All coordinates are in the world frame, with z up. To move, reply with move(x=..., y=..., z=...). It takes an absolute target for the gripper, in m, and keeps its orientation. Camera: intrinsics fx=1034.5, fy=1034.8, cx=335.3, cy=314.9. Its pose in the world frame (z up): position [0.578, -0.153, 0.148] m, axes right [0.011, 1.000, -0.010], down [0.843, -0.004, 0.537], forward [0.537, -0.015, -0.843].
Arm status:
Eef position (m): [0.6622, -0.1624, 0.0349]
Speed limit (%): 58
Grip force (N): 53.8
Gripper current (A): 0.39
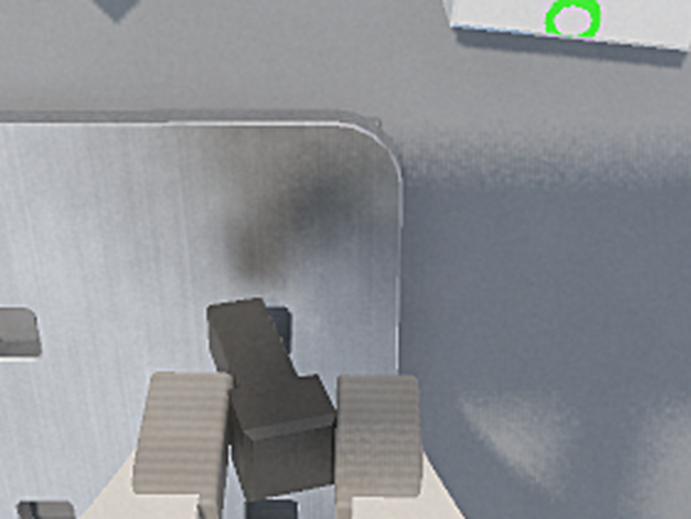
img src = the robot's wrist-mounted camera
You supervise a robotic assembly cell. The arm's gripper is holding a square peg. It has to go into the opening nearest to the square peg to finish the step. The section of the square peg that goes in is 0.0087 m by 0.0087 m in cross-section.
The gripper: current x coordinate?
0.6622
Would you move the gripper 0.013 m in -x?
move(x=0.6492, y=-0.1624, z=0.0349)
